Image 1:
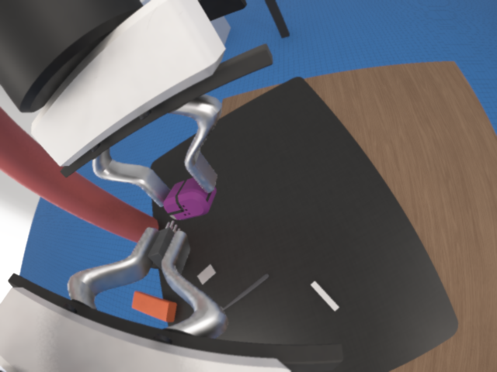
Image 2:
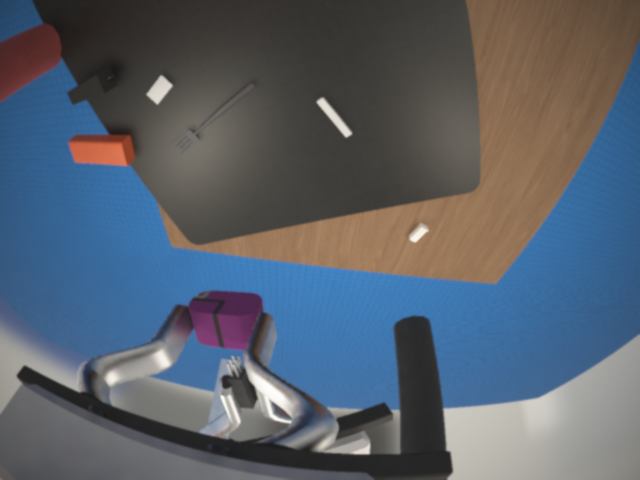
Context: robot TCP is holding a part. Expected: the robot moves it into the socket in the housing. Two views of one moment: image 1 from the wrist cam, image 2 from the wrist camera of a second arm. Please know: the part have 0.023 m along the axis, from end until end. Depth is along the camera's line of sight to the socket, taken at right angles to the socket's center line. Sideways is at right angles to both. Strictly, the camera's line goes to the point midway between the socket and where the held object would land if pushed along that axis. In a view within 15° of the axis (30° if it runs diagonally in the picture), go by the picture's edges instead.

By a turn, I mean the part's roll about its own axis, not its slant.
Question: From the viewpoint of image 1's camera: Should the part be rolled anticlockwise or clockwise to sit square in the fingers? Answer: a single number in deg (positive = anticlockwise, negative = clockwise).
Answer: -26
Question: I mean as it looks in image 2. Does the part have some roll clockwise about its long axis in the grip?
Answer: yes
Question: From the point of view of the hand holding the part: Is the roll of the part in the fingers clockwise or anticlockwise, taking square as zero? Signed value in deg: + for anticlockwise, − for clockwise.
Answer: 26
